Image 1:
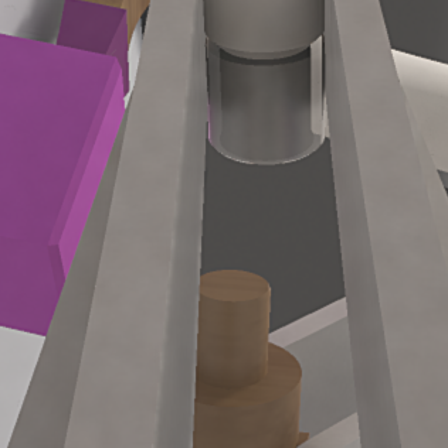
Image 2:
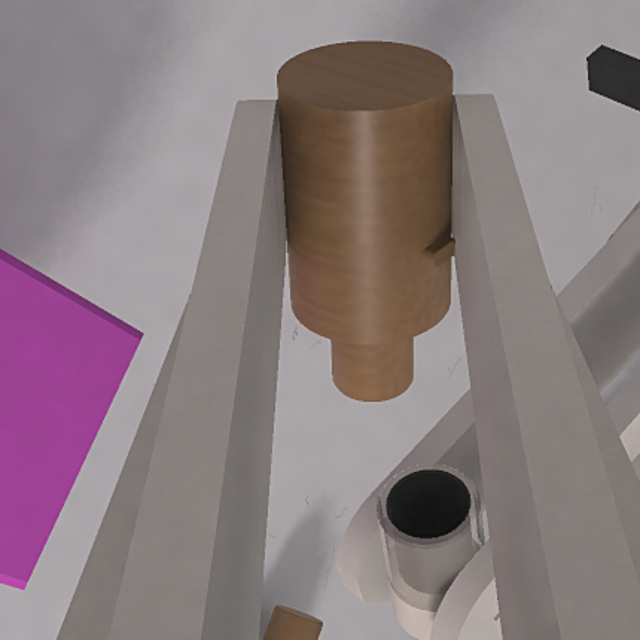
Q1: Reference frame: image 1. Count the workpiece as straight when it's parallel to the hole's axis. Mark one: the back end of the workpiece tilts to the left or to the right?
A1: left
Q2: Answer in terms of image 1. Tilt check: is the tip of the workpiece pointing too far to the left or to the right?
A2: right
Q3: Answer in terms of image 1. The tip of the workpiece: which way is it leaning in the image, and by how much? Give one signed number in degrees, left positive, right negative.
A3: -4°
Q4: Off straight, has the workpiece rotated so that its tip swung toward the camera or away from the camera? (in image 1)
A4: Away from the camera
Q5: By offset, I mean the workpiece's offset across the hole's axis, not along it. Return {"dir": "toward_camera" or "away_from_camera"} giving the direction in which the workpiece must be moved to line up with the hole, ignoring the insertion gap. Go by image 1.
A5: {"dir": "toward_camera"}
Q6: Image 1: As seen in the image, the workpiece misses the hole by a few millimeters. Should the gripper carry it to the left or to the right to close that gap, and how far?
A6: To the right, 4.9 mm
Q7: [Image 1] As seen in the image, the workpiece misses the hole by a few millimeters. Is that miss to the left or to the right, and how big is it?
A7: To the left, 4.9 mm
